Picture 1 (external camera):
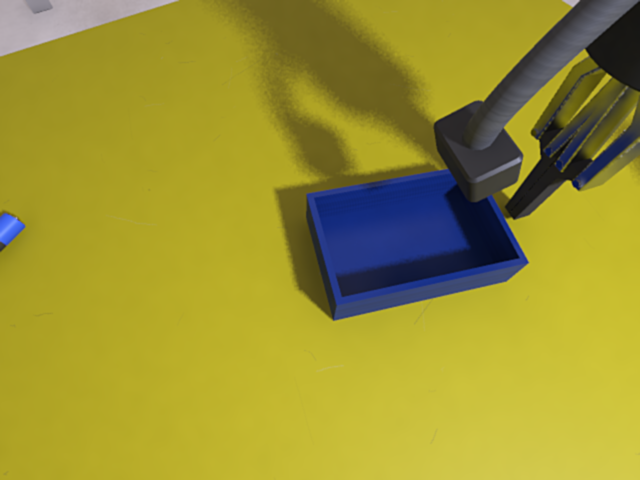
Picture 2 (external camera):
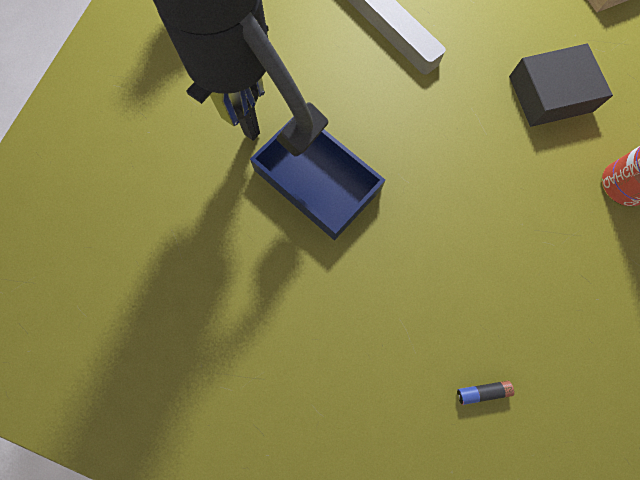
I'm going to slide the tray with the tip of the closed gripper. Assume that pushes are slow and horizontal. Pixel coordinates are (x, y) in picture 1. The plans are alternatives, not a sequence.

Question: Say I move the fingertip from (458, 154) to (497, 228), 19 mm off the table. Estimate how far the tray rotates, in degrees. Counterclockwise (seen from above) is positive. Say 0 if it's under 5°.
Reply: -31

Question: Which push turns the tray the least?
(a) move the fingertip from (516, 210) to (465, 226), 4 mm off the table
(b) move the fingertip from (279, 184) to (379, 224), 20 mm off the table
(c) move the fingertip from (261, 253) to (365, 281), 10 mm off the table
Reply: (a)

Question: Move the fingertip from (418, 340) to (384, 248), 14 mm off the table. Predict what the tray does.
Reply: It slides, and turns clockwise by about 15° (seen from above).

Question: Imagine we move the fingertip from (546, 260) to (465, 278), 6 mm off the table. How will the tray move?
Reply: It slides, and turns clockwise by about 15° (seen from above).

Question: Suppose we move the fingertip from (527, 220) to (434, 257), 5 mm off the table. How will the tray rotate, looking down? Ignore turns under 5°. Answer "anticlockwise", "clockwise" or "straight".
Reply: clockwise

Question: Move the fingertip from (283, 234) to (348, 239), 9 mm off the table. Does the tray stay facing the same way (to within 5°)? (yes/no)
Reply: yes

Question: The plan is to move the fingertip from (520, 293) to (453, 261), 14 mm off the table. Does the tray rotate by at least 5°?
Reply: Yes

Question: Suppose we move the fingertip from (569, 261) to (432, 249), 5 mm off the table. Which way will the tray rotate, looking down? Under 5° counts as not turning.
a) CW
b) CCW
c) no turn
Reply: c

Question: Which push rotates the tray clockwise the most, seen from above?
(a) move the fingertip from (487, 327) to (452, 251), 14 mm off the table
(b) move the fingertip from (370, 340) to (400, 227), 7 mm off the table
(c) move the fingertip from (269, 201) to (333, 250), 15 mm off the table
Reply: (b)

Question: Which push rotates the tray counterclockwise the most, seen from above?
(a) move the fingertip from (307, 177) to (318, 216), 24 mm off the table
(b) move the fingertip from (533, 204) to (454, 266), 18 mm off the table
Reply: (a)
